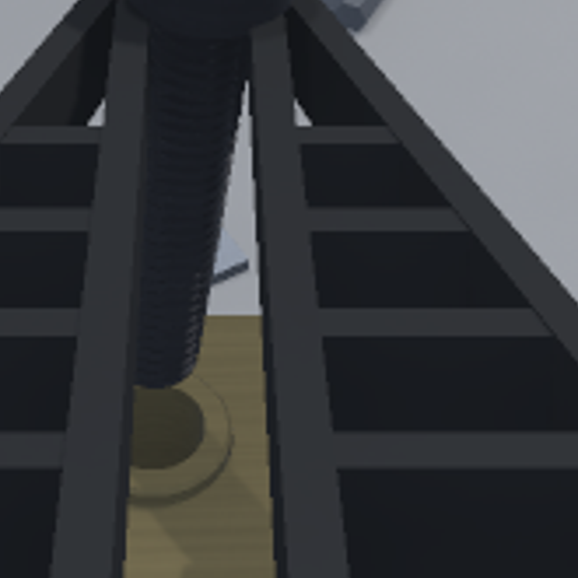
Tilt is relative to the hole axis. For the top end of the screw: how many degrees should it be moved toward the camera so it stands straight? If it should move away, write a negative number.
-4°

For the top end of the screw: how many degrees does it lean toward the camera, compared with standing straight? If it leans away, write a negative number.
+4°

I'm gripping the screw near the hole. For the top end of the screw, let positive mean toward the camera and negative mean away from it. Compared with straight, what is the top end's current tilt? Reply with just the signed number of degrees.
4

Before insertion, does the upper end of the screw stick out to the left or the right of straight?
right
